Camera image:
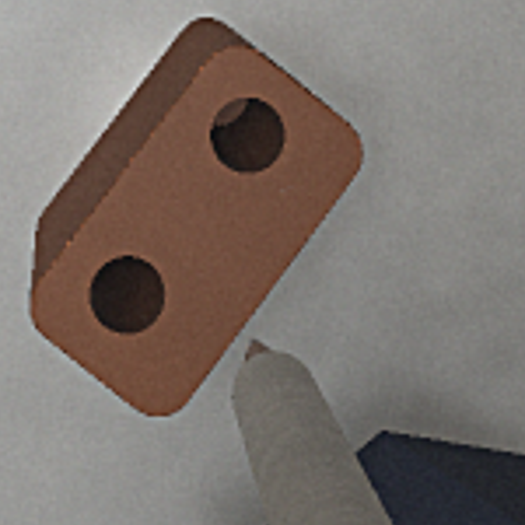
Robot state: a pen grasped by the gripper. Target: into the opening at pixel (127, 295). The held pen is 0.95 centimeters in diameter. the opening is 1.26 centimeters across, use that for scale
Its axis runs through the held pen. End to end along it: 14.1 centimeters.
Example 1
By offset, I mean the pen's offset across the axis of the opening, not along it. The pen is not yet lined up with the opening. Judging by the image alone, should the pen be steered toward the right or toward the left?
Toward the left

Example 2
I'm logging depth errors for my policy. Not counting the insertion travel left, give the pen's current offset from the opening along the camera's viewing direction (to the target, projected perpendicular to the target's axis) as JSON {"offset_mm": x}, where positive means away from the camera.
{"offset_mm": -5.1}

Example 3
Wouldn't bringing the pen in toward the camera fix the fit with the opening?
No

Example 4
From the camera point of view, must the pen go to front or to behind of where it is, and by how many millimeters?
To behind, 5.1 mm

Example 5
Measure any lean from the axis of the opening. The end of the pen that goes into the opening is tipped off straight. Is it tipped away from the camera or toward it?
away

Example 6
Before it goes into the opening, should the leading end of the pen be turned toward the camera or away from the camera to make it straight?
toward
